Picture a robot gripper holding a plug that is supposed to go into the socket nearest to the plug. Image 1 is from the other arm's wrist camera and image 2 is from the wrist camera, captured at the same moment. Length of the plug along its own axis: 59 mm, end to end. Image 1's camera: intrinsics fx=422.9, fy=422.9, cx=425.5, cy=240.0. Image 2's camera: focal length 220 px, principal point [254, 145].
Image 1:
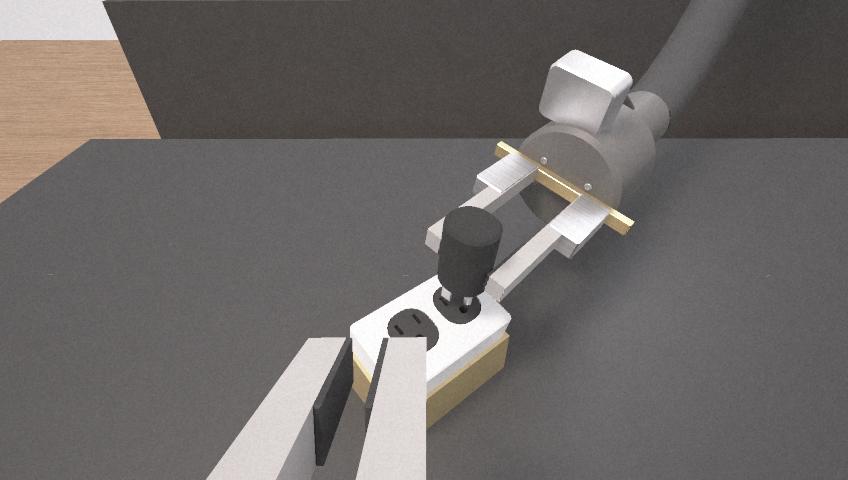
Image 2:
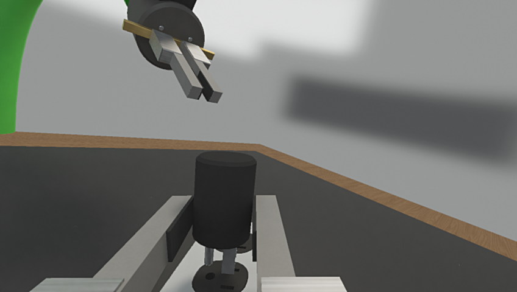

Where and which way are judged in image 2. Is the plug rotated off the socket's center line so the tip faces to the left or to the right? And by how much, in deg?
Left, 5 degrees

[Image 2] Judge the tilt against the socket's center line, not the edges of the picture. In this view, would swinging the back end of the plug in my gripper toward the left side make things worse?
No

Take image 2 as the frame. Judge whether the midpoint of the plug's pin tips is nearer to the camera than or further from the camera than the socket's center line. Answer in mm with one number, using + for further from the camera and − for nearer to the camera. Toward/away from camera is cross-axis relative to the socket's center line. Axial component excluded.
+1

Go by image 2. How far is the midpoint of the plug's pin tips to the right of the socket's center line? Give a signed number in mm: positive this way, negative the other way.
0

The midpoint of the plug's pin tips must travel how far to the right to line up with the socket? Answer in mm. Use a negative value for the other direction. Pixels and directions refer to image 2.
0

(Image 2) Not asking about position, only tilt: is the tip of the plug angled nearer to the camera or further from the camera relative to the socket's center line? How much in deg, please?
Further, 1 degree

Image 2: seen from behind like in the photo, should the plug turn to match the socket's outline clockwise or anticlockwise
clockwise

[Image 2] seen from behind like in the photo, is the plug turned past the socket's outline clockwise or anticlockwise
anticlockwise

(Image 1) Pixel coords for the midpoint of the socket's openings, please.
[457, 302]

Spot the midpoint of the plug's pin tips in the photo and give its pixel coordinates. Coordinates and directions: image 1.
[459, 296]

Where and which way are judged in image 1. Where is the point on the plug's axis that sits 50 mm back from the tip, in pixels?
[471, 235]

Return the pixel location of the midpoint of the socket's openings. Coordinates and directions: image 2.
[220, 277]

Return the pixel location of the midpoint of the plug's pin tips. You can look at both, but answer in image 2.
[219, 263]

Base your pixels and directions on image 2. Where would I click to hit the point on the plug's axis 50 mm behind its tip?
[225, 173]

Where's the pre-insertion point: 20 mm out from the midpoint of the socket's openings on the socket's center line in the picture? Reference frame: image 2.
[219, 242]

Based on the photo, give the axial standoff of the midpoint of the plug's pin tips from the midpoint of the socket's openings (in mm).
7 mm

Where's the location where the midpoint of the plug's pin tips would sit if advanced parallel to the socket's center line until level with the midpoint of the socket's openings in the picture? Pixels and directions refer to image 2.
[220, 276]

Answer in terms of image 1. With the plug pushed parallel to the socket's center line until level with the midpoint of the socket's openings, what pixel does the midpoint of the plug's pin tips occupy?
[457, 303]
